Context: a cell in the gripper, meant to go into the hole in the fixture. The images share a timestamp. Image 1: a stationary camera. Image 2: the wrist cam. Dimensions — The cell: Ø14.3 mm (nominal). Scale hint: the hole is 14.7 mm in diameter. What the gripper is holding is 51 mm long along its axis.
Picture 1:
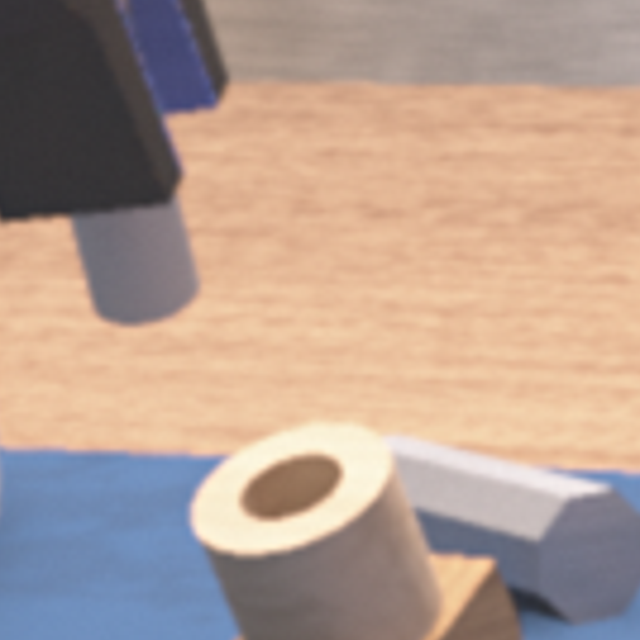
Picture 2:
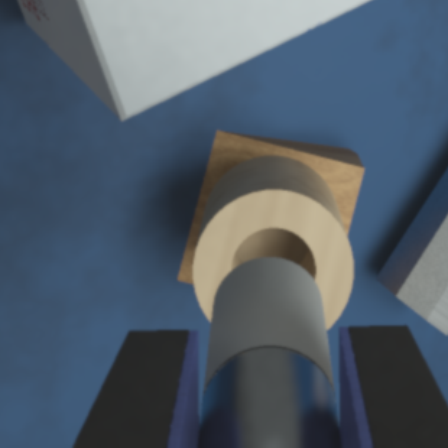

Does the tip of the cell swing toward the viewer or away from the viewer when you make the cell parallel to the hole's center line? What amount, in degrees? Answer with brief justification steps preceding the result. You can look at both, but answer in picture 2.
Tip at (267, 307)
20 mm back along its center line: (269, 416)
If it were straight, that would be at (270, 392)
The difference has a component of 25.5 px away from the viewer
At about 9.66 px/mm, that's 25.5 / 9.66 = 2.6 mm
Its rear end leans asin(2.6 / 20) = 7° that way, so its tip points toward the viewer
So: 7° away
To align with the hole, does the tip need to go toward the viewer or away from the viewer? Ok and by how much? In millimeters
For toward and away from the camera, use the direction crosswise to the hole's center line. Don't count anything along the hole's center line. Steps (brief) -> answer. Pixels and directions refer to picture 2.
Picture 2: tip at (267, 307), hole at (273, 270)
Picture 1: tip at (146, 296), hole at (291, 486)
Let g be the gap along the axis, d the offset away from picture 2's camera, and s the offset to the right in picture 2
s ≈ -1.0 mm
In picture 2 it looks 4.4 mm out along the axis: 0.37 g + 0.93 d + 0.01 s = 4.4
In picture 1 it looks 29.9 mm out along the axis: 0.85 g - 0.23 d + 0.48 s = 29.9
Solving: g = 33.4 mm, d = -8.6 mm
So: 8.6 mm away
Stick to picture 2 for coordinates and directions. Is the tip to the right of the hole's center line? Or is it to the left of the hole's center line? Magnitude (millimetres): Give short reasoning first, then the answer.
Tip at (267, 307), hole at (273, 270)
Gap along the axis ≈ 33.6 mm
Pushed straight in, it lands at (265, 221)
Its miss has a component of 6.0 px to the left
Scale that way ≈ 5.82 px/mm
Offset = 6.0 / 5.82 = 1.0 mm
So: 1.0 mm left
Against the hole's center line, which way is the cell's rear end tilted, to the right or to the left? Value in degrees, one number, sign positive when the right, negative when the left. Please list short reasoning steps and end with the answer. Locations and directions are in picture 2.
Tip at (267, 307)
20 mm back along its center line: (269, 416)
If it were straight, that would be at (270, 392)
The difference has a component of 1.7 px to the left
At about 9.56 px/mm, that's 1.7 / 9.56 = 0.2 mm
Its rear end leans asin(0.2 / 20) = 1° that way, so its tip points to the right
So: -1
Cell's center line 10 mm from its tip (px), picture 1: (130, 233)
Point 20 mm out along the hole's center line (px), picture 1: (242, 367)
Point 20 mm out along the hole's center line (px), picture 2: (276, 324)
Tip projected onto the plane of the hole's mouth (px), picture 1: (230, 499)
